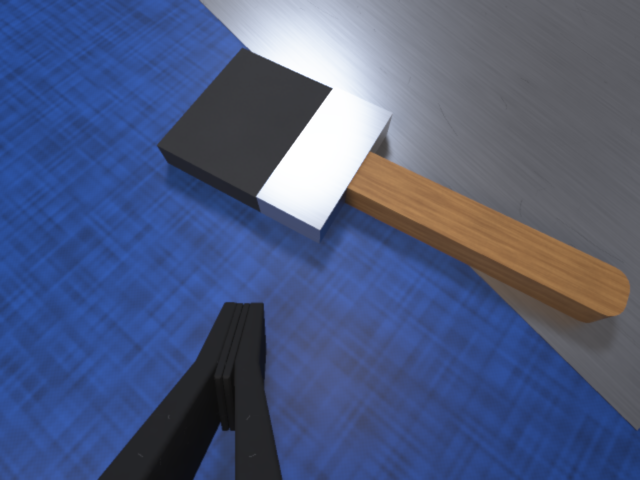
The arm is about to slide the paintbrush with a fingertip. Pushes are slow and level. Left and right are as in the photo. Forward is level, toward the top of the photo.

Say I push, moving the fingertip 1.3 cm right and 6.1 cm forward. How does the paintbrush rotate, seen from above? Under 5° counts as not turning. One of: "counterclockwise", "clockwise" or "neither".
clockwise
